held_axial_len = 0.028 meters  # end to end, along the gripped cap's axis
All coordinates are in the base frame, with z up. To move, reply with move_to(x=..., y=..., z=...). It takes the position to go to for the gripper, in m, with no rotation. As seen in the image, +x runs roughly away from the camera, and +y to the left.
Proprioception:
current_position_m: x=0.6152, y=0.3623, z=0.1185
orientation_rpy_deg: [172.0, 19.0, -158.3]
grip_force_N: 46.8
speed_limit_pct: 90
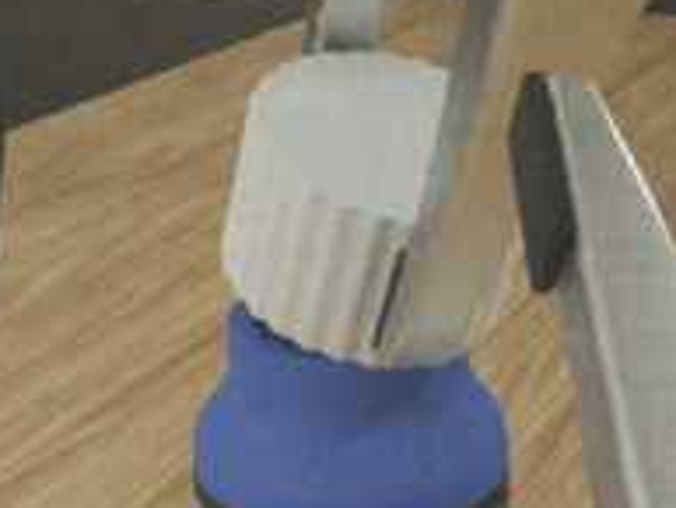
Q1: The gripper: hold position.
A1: move_to(x=0.6152, y=0.3623, z=0.1185)
